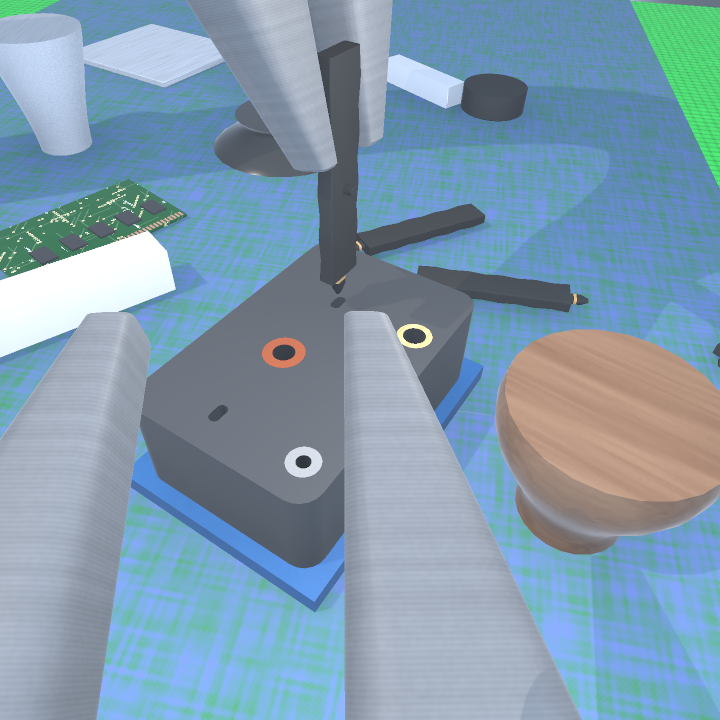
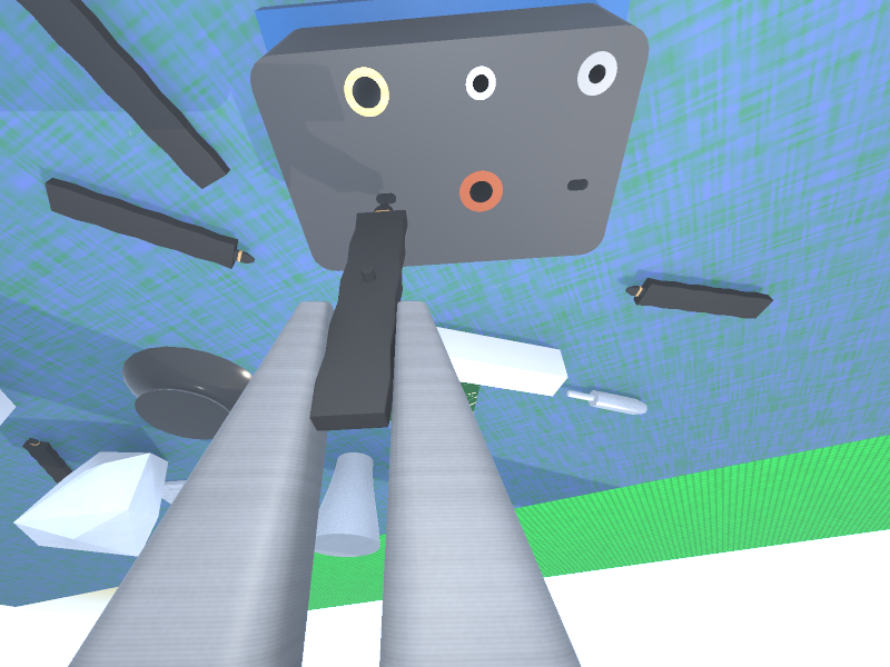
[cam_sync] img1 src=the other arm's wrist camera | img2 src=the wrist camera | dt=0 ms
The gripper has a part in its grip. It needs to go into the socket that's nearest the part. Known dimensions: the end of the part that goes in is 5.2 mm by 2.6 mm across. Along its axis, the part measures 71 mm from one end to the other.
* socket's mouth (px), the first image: (338, 302)
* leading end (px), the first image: (338, 292)
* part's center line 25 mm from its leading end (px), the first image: (338, 222)
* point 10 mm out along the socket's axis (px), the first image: (338, 276)
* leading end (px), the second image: (384, 205)
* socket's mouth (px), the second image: (386, 198)
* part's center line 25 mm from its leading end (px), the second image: (376, 257)
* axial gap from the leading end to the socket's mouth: 4.2 mm
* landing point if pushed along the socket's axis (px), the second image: (386, 198)
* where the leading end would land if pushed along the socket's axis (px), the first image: (338, 302)

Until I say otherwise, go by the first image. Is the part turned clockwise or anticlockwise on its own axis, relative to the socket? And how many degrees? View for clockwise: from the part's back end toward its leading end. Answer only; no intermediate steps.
0°

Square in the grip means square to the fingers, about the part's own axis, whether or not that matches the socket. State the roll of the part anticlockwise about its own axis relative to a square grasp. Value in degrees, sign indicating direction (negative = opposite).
+4
